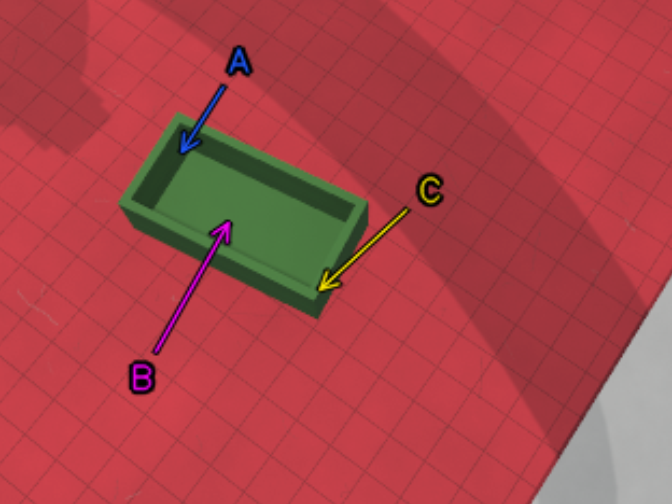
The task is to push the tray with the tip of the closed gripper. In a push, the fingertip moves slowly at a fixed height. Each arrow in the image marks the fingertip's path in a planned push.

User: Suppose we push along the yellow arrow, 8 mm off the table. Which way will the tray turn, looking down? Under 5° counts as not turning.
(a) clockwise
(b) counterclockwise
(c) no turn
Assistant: a
